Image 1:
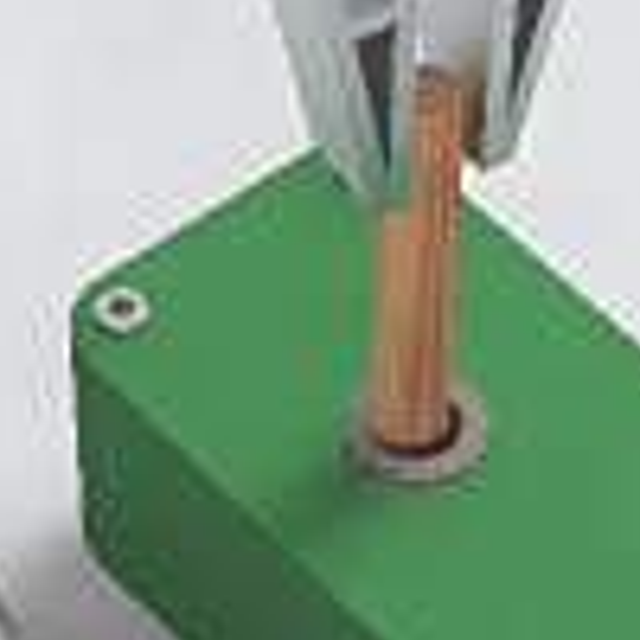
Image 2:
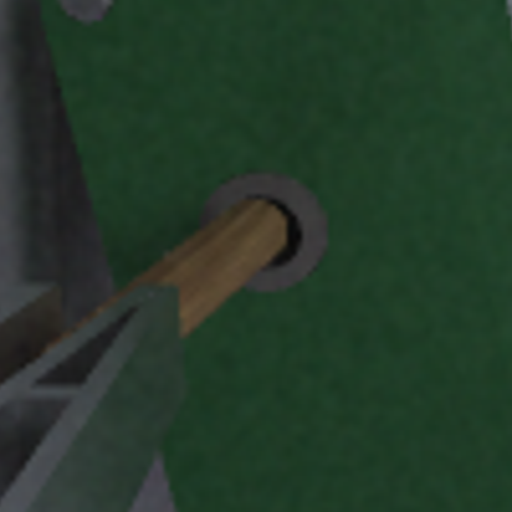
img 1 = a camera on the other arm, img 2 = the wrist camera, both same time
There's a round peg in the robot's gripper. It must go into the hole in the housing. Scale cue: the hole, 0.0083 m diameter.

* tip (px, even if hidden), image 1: (409, 420)
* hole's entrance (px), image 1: (417, 423)
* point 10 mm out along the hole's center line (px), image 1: (420, 347)
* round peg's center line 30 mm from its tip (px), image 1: (419, 178)
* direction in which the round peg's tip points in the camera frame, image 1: [0.09, 0.55, 0.83]
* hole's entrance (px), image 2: (262, 233)
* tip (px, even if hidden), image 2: (256, 228)
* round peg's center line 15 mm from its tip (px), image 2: (194, 280)
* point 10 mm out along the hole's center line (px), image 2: (221, 266)
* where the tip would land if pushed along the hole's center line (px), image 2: (257, 227)
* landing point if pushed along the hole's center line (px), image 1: (409, 421)

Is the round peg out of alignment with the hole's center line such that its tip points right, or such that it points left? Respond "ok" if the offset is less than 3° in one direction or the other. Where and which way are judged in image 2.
ok

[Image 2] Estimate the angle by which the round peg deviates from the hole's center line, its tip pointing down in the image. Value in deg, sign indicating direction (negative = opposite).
0
